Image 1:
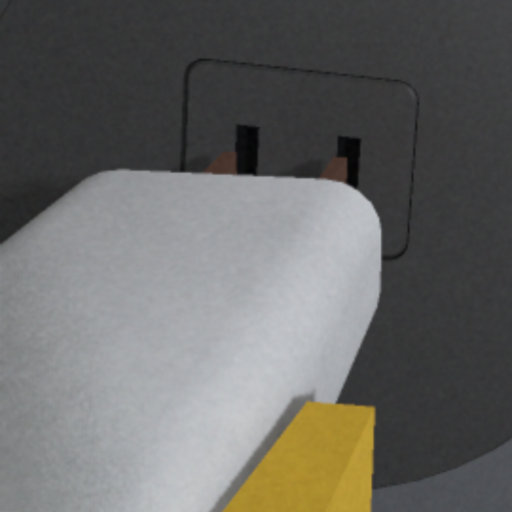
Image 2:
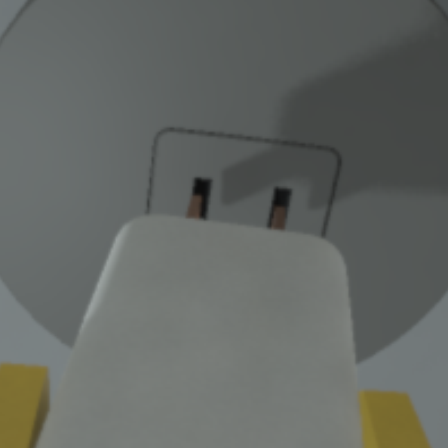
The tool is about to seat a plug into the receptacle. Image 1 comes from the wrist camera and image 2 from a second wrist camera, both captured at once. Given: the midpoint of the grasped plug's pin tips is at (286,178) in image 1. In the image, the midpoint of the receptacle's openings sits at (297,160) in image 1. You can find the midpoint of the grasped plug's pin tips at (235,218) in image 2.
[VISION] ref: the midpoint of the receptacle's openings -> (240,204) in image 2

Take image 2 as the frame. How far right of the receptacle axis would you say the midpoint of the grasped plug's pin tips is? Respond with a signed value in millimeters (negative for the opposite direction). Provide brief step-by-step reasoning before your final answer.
Tip at (235,218), receptacle at (240,204)
Gap along the axis ≈ 5.3 mm
Pushed straight in, it lands at (234,202)
Its miss has a component of 5.1 px left
Scale that way ≈ 6.32 px/mm
Offset = 5.1 / 6.32 = 0.8 mm
=> -0.8

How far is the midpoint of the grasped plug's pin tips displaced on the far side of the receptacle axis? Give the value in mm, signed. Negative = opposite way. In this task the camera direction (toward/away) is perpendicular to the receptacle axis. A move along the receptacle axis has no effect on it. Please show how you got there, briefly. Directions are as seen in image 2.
Image 2: tip at (235,218), receptacle at (240,204)
Image 1: tip at (286,178), receptacle at (297,160)
Let g be the gap along the axis, d the offset away from image 2's camera, and s the offset to the right in image 2
s ≈ -0.8 mm
In image 2 it looks 2.2 mm out along the axis: 0.48 g + 0.88 d + 0.01 s = 2.2
In image 1 it looks 2.1 mm out along the axis: 0.48 g - 0.47 d + 0.74 s = 2.1
Solving: g = 5.3 mm, d = -0.4 mm
=> -0.4

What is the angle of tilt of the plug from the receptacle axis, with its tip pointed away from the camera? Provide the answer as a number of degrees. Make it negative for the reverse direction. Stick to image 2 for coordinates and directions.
4

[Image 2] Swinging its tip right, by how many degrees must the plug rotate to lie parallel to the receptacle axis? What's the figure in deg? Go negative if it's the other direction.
-5

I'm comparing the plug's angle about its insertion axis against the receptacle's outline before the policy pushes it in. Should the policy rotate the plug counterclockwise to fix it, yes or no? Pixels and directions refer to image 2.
No.

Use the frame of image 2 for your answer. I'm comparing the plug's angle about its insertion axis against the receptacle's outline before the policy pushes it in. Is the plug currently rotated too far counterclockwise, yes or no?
Yes.
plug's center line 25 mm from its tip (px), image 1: (203,283)
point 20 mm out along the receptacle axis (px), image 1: (220,222)
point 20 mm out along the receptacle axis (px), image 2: (245,273)
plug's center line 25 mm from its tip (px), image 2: (224,304)
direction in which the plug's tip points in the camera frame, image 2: [0.09, -0.54, 0.83]
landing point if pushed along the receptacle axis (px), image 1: (304,163)
